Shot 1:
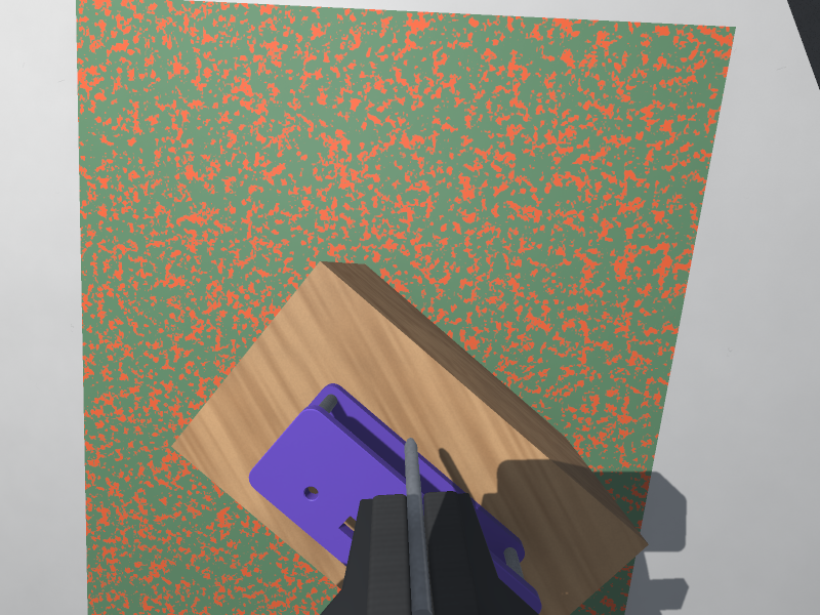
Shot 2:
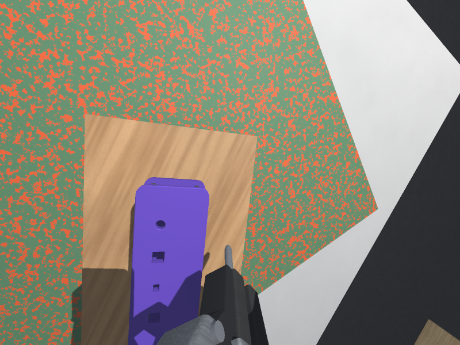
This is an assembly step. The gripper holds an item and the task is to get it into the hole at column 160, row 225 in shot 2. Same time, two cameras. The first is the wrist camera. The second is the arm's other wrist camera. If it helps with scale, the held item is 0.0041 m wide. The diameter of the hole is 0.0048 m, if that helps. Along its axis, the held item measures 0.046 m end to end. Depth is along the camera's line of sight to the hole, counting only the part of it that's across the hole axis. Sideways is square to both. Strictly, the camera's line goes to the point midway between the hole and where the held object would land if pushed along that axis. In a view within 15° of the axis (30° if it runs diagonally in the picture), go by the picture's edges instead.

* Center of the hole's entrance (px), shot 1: [311, 493]
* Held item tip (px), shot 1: [410, 440]
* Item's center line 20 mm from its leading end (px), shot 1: [414, 496]
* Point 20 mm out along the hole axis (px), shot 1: [285, 540]
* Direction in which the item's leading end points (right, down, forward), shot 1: [-0.05, -0.40, 0.92]
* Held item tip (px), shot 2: [227, 246]
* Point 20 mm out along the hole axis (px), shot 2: [154, 244]
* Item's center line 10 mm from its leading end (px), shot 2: [228, 260]
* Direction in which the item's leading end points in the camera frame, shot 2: [-0.05, -0.40, 0.92]
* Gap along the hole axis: 0.5 mm
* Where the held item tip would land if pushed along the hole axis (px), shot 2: [227, 245]
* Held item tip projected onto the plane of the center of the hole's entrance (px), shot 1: [410, 439]
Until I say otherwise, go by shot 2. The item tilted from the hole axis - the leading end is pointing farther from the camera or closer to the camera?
Closer
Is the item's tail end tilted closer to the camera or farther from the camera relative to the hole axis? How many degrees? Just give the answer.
14.6° farther
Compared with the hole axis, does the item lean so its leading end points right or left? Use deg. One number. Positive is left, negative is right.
-11.6
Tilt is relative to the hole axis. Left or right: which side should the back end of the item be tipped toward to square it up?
Right
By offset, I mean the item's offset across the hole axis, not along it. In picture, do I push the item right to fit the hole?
No
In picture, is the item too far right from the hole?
Yes
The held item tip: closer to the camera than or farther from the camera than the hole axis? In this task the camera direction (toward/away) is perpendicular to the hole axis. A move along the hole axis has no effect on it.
Farther
